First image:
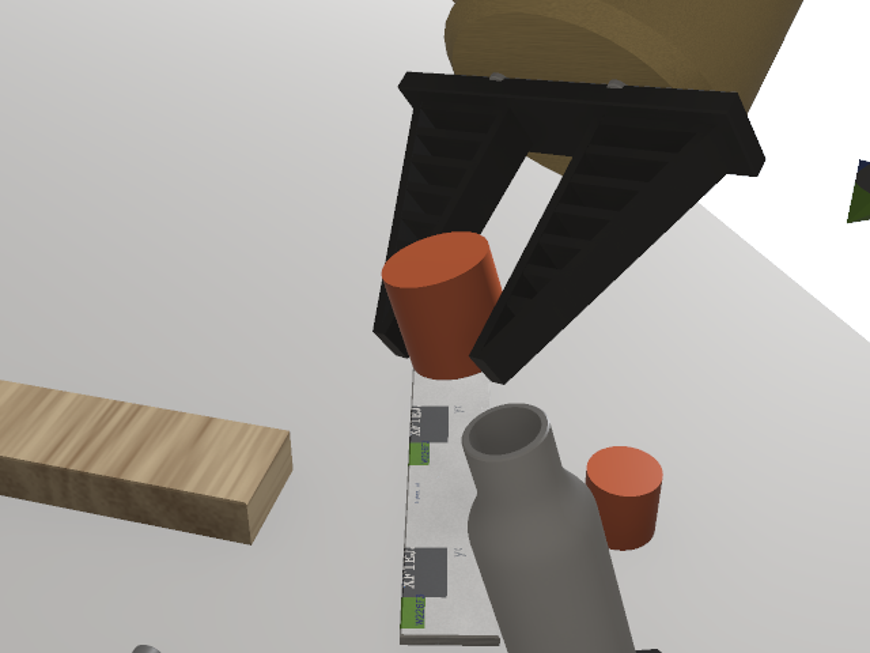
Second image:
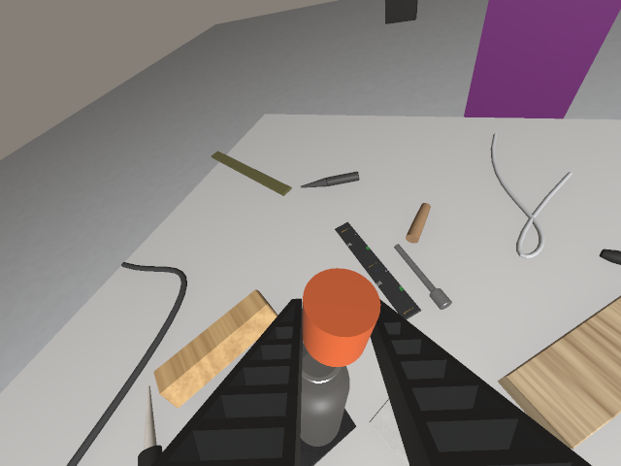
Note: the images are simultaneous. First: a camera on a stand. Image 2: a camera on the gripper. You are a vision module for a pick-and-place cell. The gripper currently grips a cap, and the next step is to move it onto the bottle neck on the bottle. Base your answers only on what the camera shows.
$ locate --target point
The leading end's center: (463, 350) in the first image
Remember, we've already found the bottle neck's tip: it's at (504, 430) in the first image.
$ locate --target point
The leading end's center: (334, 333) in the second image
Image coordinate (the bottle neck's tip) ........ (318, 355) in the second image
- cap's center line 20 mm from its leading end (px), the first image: (439, 274)
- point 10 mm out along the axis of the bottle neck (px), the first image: (494, 396)
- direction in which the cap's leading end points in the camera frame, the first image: [0.28, 0.84, 0.47]
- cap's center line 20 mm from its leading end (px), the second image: (340, 305)
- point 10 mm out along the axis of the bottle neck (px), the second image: (318, 345)
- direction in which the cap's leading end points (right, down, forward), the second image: [-0.03, 0.71, 0.70]
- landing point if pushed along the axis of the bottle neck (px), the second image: (331, 356)
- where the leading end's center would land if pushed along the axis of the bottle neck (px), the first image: (486, 423)

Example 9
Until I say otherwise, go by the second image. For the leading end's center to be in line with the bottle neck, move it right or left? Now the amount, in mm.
left, 5.9 mm

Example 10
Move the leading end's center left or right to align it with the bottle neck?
left

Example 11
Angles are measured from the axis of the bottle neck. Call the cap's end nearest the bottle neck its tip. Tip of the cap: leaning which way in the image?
Left

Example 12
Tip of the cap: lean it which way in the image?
Right

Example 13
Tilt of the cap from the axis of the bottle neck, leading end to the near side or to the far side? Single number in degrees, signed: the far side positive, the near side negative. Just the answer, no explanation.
2

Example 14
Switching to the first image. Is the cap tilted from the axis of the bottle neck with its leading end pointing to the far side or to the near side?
near side

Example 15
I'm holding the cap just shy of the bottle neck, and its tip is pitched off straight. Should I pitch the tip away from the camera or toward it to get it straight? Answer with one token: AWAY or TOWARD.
AWAY

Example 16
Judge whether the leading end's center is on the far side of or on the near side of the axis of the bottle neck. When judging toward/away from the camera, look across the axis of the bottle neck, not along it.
far side

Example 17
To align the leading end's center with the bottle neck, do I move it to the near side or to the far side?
near side
